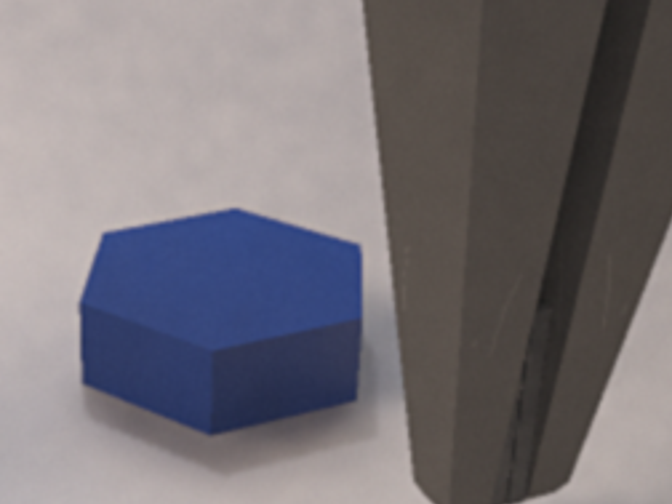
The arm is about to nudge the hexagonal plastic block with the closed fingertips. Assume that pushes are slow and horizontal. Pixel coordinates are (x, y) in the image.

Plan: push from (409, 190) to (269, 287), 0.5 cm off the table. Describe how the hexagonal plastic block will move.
It slides along with almost no turn.
